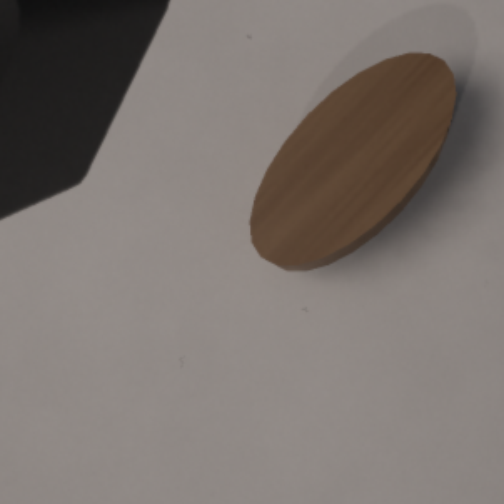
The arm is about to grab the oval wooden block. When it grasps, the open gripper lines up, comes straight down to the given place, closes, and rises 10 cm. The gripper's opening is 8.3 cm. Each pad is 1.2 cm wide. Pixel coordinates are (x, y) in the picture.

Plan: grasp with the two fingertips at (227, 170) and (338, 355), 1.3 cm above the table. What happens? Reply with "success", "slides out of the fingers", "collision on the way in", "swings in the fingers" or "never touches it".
slides out of the fingers
